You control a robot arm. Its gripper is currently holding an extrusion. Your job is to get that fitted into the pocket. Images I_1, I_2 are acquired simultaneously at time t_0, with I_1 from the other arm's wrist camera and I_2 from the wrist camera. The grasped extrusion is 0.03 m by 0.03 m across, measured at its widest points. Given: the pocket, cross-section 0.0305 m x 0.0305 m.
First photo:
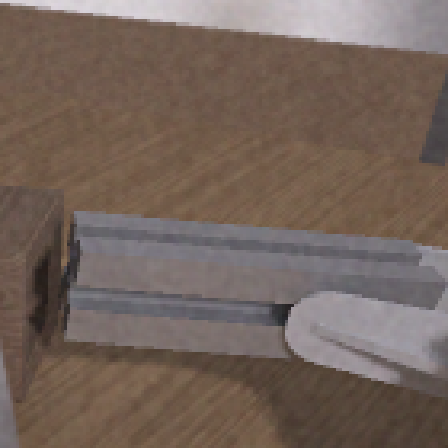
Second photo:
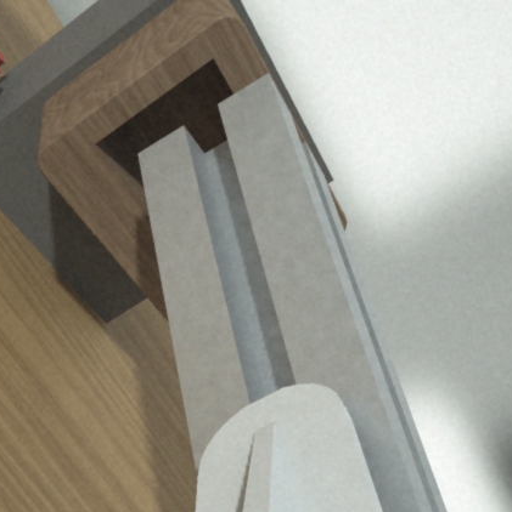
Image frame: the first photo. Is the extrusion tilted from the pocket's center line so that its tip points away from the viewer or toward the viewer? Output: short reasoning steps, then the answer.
If it were straight, the extrusion would be seen about 81° from end-on
It's seen about 98° from end-on
Its tail end leans 98 - 81 = 17° away from the viewer, so its tip points toward the viewer
Final answer: toward
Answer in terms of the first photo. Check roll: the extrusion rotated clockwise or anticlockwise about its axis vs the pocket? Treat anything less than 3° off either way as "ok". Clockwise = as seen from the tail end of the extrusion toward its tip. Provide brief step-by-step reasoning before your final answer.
Across its tip, its midline runs from (61, 317) to (77, 230)
Matched to the pocket, that would run from (61, 317) to (77, 230)
So it's rolled about 0°
Final answer: ok
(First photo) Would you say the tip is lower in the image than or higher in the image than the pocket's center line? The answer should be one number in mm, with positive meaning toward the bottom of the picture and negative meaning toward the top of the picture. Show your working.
Tip at (68, 275), pocket at (37, 299)
Gap along the axis ≈ 9.3 mm
Pushed straight in, it lands at (40, 272)
Its miss has a component of 27.2 px toward the top of the picture
Scale that way ≈ 3.19 px/mm
Offset = 27.2 / 3.19 = 8.5 mm
Final answer: -8.5
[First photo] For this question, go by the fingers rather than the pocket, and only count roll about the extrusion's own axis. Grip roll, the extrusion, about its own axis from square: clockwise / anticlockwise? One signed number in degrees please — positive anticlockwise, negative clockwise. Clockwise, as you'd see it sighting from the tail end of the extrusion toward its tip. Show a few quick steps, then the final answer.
Across its tip, its midline runs from (61, 317) to (77, 230)
Square in the fingers, that would run from (60, 316) to (77, 230)
So it's rolled about 1° clockwise
Final answer: -1
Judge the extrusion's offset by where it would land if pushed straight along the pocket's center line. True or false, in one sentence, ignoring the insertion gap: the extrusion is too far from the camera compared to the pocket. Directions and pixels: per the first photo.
False, it is not too far from the camera.
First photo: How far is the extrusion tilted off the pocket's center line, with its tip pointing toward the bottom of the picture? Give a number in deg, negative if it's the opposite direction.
1
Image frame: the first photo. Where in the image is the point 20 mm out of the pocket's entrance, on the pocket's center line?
(99, 306)
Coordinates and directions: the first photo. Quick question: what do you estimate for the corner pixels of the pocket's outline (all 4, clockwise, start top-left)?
(50, 236), (46, 319), (25, 363), (28, 276)
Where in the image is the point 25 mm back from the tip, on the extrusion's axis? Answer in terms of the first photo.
(146, 281)
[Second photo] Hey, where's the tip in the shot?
(235, 165)
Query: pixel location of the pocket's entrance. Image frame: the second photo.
(191, 161)
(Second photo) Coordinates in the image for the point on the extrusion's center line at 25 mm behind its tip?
(259, 250)
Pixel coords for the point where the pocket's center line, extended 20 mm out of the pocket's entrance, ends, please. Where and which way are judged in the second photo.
(202, 200)
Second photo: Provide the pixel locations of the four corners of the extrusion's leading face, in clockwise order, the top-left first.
(137, 153), (268, 72), (324, 175), (208, 237)
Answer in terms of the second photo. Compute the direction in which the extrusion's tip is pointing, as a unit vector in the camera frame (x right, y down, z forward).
[-0.17, -0.86, 0.48]
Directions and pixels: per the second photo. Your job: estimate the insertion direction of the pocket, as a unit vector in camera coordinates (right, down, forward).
[-0.14, -0.68, 0.72]
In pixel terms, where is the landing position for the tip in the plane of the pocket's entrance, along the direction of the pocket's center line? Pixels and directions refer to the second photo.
(228, 148)
